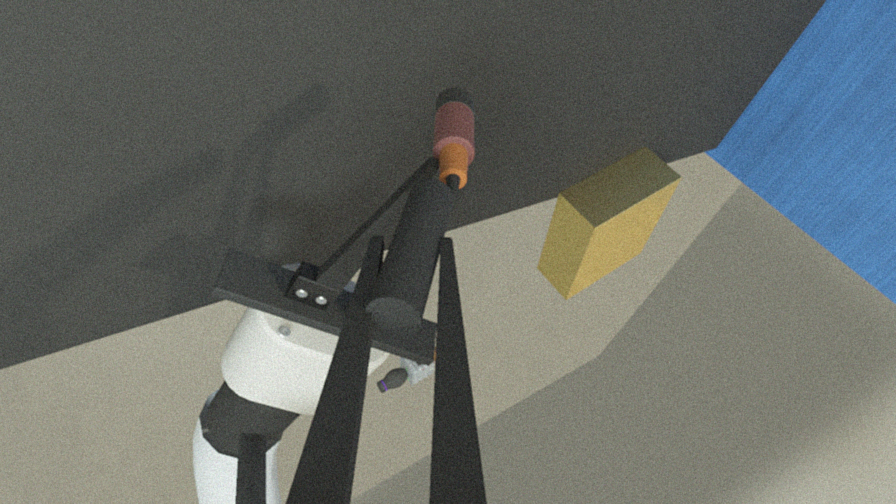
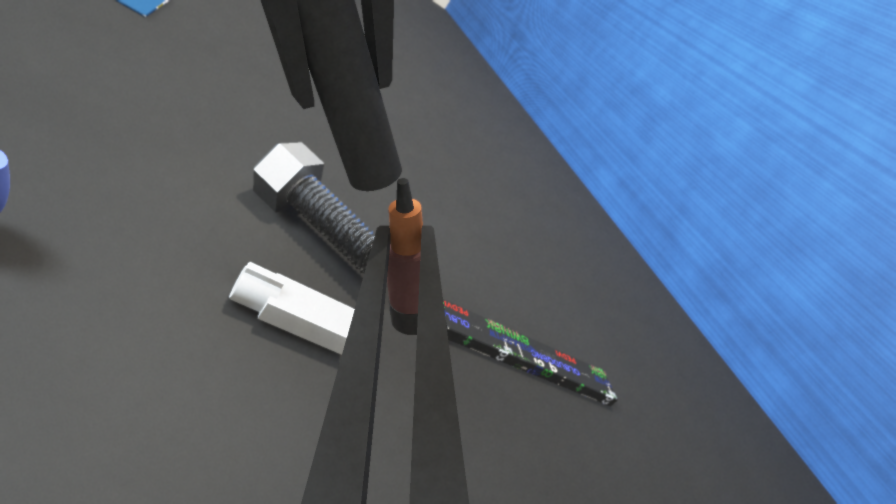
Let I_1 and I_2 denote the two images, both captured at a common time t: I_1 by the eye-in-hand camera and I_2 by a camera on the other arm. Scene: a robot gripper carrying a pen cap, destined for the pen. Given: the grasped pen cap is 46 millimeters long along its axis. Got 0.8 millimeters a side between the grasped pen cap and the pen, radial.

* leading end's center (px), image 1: [431, 196]
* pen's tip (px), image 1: [452, 196]
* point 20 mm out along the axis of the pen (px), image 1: [451, 247]
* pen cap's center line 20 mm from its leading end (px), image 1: [417, 242]
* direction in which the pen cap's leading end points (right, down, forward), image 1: [0.16, -0.64, 0.75]
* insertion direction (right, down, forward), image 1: [0.02, -0.72, 0.69]
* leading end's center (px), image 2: [376, 175]
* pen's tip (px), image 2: [402, 181]
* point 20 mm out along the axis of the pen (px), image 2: [396, 103]
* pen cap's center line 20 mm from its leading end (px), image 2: [350, 96]
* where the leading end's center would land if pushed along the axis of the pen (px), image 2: [377, 184]
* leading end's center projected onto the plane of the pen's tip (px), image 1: [432, 191]
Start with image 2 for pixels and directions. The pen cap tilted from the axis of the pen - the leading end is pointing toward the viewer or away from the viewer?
toward
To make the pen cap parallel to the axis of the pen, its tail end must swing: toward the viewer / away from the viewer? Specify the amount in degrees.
2 deg toward
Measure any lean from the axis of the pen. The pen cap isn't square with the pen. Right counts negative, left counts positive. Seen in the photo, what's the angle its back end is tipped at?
10°
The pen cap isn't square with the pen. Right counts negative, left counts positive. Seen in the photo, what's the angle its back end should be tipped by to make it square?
-10°
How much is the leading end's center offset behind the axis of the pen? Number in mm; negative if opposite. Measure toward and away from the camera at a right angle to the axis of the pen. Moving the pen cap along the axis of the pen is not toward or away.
-0.4
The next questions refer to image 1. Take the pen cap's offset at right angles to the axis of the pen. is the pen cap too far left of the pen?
yes
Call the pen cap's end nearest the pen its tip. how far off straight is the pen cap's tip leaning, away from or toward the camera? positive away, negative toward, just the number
+5°
